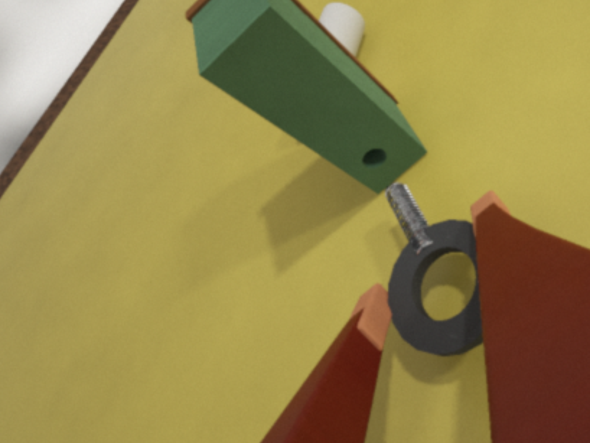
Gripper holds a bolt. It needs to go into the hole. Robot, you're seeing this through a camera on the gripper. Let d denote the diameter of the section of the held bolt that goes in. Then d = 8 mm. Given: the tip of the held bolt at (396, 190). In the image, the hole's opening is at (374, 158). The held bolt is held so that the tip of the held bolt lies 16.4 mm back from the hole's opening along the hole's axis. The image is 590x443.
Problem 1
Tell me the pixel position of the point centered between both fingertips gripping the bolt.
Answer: (432, 255)
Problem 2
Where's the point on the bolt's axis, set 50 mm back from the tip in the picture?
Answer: (466, 321)
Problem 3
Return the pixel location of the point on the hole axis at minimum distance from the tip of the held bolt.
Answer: (391, 189)
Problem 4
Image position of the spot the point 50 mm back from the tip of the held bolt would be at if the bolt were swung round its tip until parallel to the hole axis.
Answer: (466, 321)
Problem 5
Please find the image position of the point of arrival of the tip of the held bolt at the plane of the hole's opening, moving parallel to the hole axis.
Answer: (379, 160)
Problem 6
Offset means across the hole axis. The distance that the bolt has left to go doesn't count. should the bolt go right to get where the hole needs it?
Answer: no
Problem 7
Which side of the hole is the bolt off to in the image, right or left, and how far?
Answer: Right, 1.2 mm
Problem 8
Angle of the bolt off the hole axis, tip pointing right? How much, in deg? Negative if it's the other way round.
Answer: 0
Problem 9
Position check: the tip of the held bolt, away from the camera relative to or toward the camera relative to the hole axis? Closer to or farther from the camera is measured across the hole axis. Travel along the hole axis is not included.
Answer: Away
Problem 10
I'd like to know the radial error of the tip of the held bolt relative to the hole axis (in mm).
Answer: 2.1 mm
